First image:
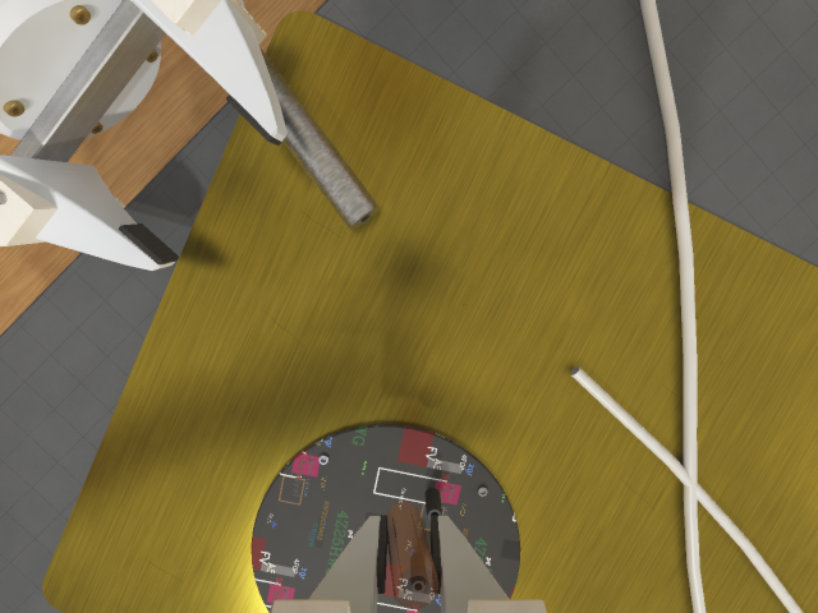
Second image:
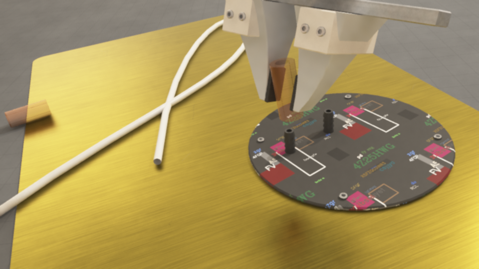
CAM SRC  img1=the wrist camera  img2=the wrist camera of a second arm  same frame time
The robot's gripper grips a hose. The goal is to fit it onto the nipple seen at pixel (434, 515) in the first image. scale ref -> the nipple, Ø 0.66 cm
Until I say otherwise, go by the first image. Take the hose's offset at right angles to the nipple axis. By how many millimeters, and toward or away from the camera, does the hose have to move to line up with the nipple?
12.6 mm away from the camera.
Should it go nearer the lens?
No
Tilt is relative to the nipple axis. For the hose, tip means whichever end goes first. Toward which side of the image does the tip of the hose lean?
Left
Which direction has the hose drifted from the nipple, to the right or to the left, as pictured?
It has drifted to the left.
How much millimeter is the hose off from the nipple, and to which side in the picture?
11.8 mm to the left
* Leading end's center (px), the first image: (402, 518)
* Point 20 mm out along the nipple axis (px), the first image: (438, 551)
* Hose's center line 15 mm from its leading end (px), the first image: (408, 549)
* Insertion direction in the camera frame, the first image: [0.00, -0.09, 1.00]
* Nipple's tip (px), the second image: (289, 130)
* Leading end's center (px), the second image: (291, 116)
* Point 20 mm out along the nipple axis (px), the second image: (287, 100)
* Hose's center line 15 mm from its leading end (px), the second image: (286, 90)
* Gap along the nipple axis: 19.8 mm
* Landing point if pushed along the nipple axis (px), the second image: (293, 147)
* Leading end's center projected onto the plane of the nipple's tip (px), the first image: (403, 486)
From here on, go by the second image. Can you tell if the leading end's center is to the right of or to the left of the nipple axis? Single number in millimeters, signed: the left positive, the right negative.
-1.8
